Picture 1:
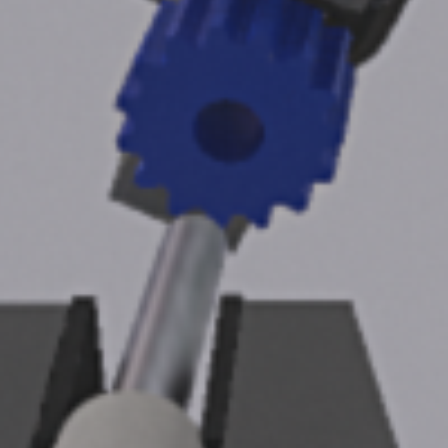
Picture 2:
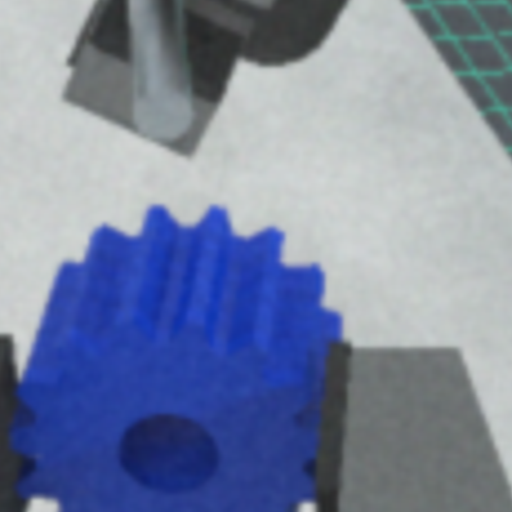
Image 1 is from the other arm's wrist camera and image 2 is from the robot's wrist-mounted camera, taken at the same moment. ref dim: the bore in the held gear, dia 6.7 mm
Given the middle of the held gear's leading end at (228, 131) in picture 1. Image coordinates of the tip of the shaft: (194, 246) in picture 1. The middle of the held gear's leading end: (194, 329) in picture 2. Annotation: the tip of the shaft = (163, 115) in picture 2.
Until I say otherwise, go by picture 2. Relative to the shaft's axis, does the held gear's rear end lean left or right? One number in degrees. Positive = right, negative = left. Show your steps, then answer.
Leading end at (194, 329)
10 mm back along its center line: (176, 416)
If it were straight, that would be at (201, 417)
The difference has a component of 24.8 px left
At about 14.94 px/mm, that's 24.8 / 14.94 = 1.7 mm
Its rear end leans asin(1.7 / 10) = 10° that way, so its leading end points right
Answer: -10
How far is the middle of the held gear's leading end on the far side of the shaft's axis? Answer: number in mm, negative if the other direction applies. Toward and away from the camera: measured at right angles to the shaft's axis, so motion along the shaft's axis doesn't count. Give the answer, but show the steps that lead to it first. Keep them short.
Picture 2: leading end at (194, 329), shaft at (163, 115)
Picture 1: leading end at (228, 131), shaft at (194, 246)
Let g be the gap along the axis, d the offset away from picture 2's camera, and s the offset to the right in picture 2
s ≈ 1.3 mm
In picture 2 it looks 15.6 mm out along the axis: 0.5 g + 0.87 d - 0.01 s = 15.6
In picture 1 it looks 0.1 mm across the axis (right is positive): 0.98 d - 0.17 s = 0.1
Solving: g = 30.7 mm, d = 0.3 mm
Answer: +0.3
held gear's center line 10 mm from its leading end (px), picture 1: (243, 83)
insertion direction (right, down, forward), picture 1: [0.00, 0.28, -0.96]
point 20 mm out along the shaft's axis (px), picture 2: (171, 244)
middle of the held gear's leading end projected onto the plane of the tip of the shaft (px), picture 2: (178, 117)
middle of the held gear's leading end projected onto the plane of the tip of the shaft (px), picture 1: (190, 261)
